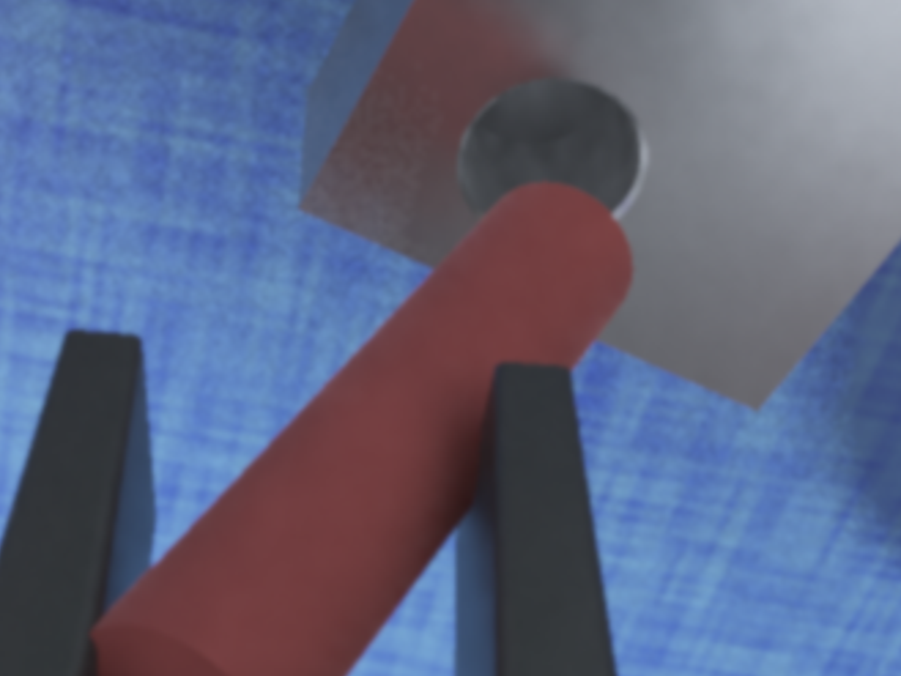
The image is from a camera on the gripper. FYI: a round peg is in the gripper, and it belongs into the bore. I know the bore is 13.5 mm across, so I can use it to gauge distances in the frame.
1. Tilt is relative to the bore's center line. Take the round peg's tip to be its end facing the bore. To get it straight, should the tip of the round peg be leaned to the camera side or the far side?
Lean it 9° to the camera side.
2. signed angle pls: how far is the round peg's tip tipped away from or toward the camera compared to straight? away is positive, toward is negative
+9°
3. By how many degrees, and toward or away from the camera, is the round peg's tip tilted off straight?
9 degrees, away from the camera.
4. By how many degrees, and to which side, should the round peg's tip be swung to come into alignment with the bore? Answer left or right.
25 degrees, left
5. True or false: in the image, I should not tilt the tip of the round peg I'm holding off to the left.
False
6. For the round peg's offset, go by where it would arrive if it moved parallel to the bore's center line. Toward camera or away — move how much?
2.0 mm toward the camera.
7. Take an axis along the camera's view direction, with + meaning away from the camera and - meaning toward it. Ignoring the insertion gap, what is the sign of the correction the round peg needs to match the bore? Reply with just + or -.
-
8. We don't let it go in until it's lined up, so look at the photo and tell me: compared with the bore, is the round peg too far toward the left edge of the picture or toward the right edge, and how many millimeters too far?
Toward the left edge, 0.7 mm
